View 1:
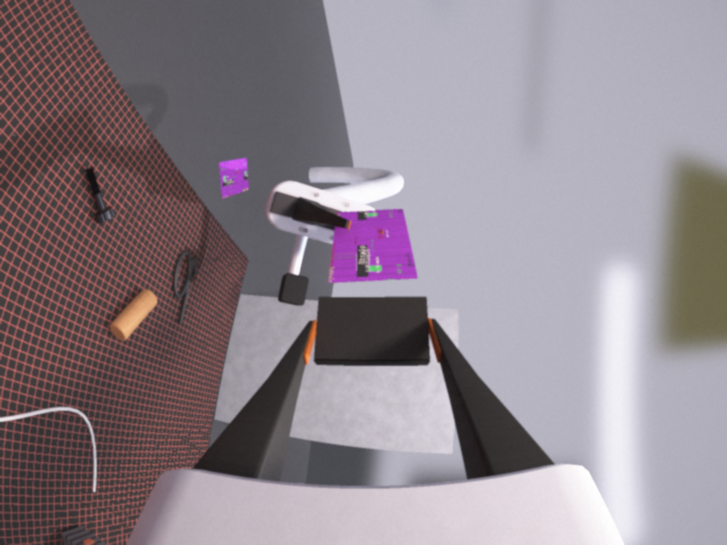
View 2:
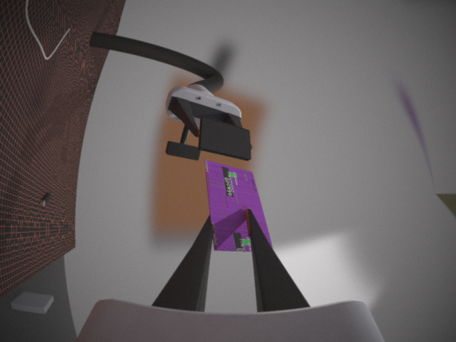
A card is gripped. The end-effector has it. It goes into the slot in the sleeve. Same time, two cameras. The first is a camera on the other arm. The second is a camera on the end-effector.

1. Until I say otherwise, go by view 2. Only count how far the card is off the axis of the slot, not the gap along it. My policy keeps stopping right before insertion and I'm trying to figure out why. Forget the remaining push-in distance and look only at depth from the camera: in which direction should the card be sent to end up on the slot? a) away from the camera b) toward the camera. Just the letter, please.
a
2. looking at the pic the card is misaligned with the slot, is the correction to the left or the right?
to the left
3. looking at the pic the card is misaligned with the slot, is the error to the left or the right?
to the right
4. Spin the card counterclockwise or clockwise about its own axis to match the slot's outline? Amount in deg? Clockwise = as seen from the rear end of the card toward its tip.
Counterclockwise, 1°
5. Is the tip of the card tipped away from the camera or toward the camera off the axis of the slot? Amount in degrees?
Away, 20°
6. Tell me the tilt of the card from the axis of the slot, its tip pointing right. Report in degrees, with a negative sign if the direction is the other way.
-8
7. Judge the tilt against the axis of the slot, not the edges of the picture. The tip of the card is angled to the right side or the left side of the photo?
It is angled to the left side.
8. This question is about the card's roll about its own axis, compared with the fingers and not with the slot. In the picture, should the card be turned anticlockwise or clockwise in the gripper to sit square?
anticlockwise
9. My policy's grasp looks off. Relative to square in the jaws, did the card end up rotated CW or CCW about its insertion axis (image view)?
CW
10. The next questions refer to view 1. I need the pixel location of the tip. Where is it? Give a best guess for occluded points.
[373, 280]
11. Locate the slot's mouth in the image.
[372, 299]
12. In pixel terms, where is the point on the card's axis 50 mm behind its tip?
[370, 234]
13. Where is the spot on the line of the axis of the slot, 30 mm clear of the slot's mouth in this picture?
[372, 253]
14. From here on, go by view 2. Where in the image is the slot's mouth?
[225, 154]
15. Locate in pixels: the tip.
[229, 166]
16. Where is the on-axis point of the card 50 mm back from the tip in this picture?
[238, 210]
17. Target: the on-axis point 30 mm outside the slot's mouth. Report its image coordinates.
[225, 182]
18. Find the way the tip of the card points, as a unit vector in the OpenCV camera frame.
[-0.14, -0.76, 0.64]
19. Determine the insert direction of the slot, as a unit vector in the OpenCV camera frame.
[0.00, -0.94, 0.34]
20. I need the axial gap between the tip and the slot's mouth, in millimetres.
16 mm
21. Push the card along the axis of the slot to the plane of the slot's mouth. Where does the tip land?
[229, 152]
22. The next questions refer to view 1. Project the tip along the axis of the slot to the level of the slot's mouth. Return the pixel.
[372, 304]
